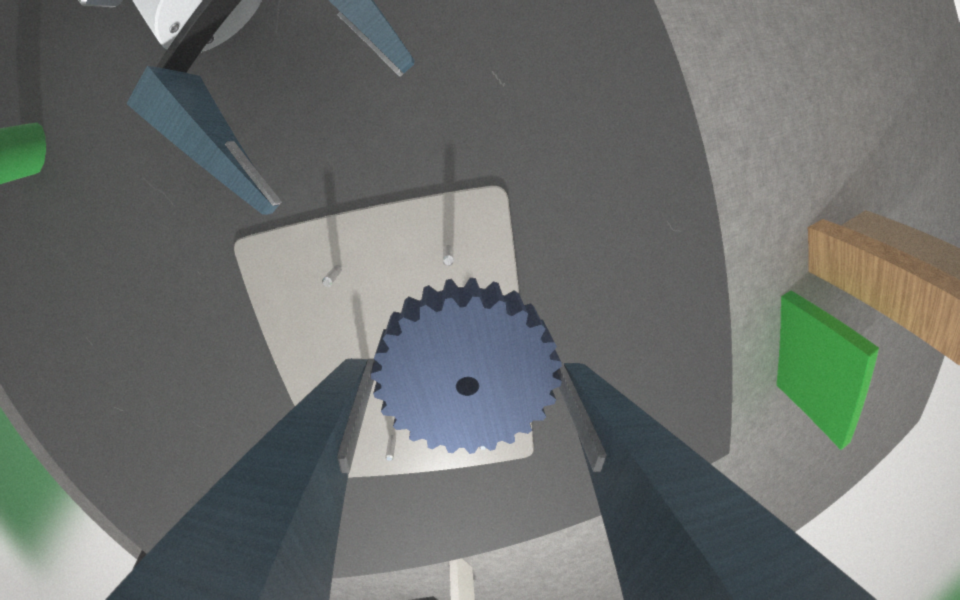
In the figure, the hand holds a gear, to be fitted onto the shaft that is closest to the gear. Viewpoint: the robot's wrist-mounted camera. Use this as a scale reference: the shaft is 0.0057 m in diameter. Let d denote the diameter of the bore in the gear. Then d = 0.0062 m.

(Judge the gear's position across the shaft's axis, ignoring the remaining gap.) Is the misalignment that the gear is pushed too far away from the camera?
Yes
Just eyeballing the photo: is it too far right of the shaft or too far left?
It's too far right.
